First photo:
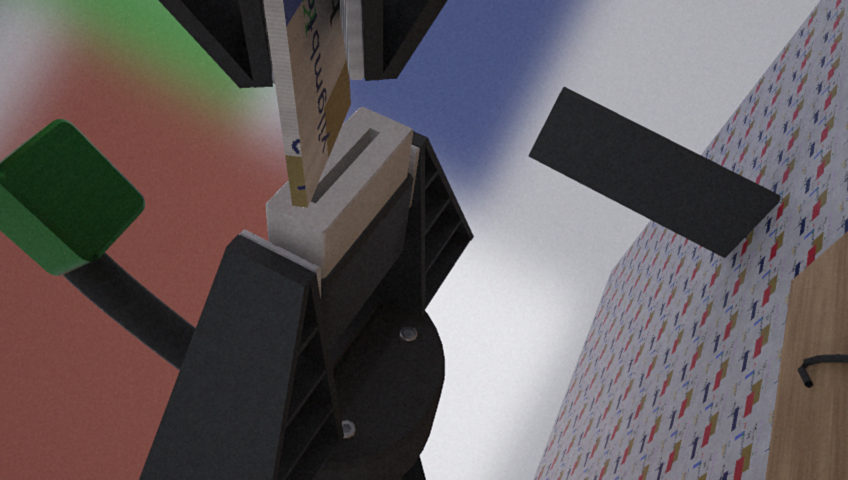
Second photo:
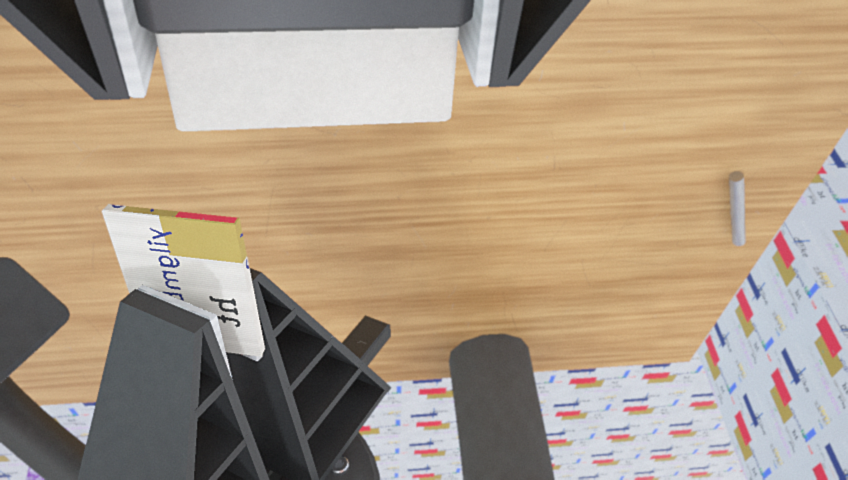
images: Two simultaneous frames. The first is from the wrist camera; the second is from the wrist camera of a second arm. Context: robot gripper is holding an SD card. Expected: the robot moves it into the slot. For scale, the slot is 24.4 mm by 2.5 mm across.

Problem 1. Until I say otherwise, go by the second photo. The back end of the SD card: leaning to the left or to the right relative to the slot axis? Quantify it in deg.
right, 1 degree

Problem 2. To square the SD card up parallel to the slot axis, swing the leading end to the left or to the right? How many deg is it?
right, 1 degree

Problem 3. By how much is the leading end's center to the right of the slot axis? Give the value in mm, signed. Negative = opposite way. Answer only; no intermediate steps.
-23.8

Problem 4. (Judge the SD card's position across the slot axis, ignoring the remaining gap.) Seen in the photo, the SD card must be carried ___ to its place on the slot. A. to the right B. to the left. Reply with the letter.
A

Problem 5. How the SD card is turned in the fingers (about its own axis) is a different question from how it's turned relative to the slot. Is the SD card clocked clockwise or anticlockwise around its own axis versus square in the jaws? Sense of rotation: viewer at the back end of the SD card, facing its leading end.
clockwise

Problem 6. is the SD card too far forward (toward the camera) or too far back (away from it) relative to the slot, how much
too far back, 15.1 mm

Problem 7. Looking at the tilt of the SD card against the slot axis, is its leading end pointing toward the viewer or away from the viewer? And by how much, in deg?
away, 7 degrees

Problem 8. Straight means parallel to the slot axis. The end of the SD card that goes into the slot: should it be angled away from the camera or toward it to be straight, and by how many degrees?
Toward the camera, 7°

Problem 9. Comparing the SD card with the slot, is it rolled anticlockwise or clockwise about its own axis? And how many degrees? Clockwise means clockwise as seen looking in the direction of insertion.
anticlockwise, 18 degrees
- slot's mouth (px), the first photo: [344, 163]
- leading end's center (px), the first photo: [324, 151]
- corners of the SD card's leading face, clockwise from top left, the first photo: [337, 103], [351, 105], [308, 208], [292, 206]
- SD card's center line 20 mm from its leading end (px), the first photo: [312, 21]
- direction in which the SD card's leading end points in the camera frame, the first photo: [-0.03, 0.71, 0.70]
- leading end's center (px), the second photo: [170, 213]
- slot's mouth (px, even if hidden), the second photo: [315, 99]
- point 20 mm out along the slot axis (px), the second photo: [322, 210]
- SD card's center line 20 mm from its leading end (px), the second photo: [193, 300]
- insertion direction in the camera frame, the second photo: [0.05, -0.72, -0.69]
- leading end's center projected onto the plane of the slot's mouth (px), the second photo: [130, 60]
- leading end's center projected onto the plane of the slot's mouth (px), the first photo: [322, 276]

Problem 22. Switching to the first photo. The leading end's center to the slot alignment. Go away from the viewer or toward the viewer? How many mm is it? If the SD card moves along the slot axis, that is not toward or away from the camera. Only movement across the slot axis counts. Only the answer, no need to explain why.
away, 28.0 mm

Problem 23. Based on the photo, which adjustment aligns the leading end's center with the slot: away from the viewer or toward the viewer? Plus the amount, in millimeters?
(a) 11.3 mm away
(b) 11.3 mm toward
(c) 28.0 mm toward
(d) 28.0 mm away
d
